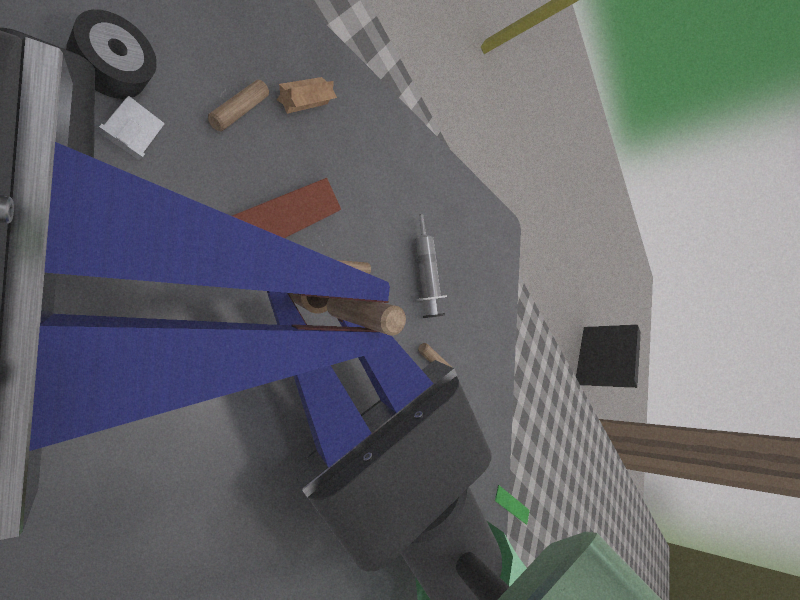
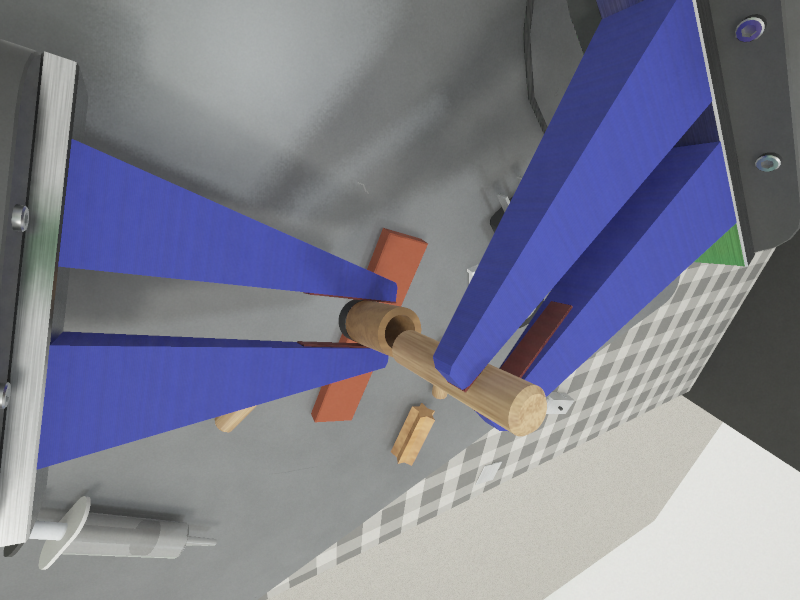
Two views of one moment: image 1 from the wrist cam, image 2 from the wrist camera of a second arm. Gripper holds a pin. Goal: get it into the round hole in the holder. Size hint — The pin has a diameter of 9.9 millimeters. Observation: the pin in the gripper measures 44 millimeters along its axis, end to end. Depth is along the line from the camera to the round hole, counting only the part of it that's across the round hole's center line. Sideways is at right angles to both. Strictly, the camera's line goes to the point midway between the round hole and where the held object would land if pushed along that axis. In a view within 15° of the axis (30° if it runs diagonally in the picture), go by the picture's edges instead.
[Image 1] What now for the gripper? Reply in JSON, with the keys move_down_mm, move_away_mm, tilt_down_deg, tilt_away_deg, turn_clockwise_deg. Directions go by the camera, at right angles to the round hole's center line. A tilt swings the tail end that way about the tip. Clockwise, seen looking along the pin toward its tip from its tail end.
{"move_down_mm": -0.5, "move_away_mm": -4.9, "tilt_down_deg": 4, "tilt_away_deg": -3, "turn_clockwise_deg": 0}
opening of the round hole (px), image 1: (318, 295)
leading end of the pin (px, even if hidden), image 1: (336, 305)
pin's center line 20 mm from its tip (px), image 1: (359, 311)
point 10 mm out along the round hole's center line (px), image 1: (326, 299)
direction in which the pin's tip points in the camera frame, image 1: [-0.57, -0.11, 0.81]
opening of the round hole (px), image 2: (400, 332)
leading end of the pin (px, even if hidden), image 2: (405, 346)
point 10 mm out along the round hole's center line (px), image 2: (419, 338)
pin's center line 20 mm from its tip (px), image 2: (450, 370)
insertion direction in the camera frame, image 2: [-0.53, -0.09, 0.84]
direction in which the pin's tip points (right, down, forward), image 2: [-0.51, -0.18, 0.84]
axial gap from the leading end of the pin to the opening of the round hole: 10 mm
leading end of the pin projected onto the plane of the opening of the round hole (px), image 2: (387, 339)
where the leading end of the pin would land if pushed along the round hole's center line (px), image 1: (328, 301)

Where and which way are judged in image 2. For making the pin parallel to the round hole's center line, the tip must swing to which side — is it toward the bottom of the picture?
yes

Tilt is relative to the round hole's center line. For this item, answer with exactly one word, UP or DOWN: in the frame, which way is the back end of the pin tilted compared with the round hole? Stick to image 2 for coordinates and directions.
DOWN

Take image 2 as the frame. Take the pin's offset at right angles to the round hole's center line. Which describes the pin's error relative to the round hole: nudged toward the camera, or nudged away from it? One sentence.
It's nudged toward the camera.

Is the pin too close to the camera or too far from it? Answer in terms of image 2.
Too close
